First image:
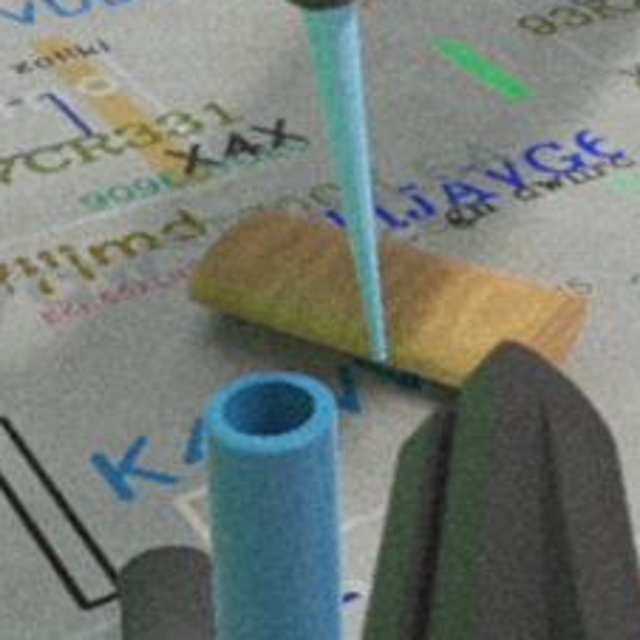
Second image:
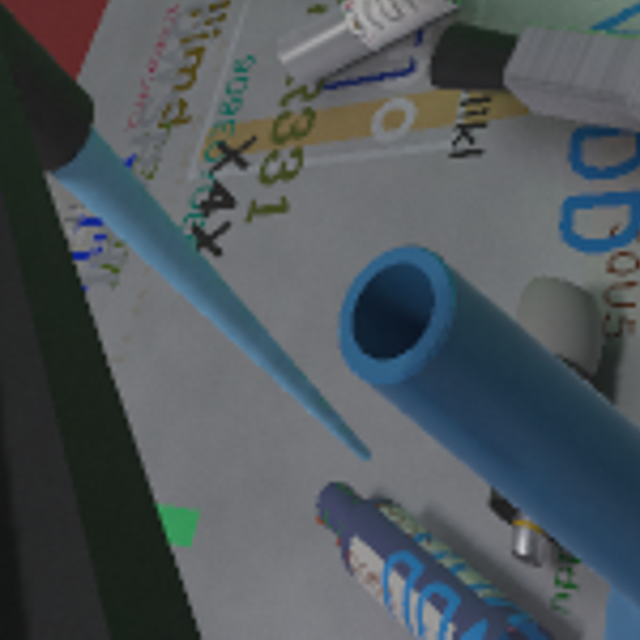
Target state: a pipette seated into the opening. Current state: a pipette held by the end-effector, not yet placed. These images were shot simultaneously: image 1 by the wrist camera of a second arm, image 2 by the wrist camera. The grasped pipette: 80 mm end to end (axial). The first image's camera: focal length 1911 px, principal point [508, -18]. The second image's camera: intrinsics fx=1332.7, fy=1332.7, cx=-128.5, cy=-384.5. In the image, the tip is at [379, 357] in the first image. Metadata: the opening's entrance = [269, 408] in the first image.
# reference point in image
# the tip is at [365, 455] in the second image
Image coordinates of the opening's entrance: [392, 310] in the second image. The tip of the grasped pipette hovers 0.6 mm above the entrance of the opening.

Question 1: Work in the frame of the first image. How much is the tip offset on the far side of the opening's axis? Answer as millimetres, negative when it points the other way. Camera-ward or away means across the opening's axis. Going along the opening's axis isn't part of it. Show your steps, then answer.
The first image: tip at [379, 357], opening at [269, 408]
The second image: tip at [365, 455], opening at [392, 310]
Let g be the gap along the axis, d the offset away from the first image's camera, and s the offset to the right in the first image
s ≈ 12.3 mm
In the first image it looks 4.6 mm out along the axis: 0.81 g + 0.58 d - 0.02 s = 4.6
In the second image it looks -4.9 mm out along the axis: 0.77 g - 0.64 d - 0.04 s = -4.9
Solving: g = 0.6 mm, d = 7.6 mm
Answer: 7.6
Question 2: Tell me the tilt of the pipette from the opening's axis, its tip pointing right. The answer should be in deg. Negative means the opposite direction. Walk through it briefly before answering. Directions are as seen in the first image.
Tip at [379, 357]
30 mm back along its center line: [344, 117]
If it were straight, that would be at [374, 119]
The difference has a component of 29.6 px left
At about 9.43 px/mm, that's 29.6 / 9.43 = 3.1 mm
Its rear end leans asin(3.1 / 30) = 6° that way, so its tip points right
Answer: 6
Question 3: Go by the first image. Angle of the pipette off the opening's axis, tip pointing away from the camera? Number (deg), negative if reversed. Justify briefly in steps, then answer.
If it were straight, the pipette would be seen about 56° from end-on
It's seen about 58° from end-on
Its rear end leans 58 - 56 = 2° away from the camera, so its tip points towards the camera
Answer: -2
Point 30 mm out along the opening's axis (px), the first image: [256, 163]
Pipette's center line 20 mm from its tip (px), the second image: [231, 316]
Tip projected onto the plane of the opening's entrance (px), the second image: [369, 459]
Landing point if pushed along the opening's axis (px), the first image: [379, 362]
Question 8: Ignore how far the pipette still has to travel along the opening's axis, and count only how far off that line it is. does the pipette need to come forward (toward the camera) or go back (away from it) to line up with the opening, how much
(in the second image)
back, 7.6 mm
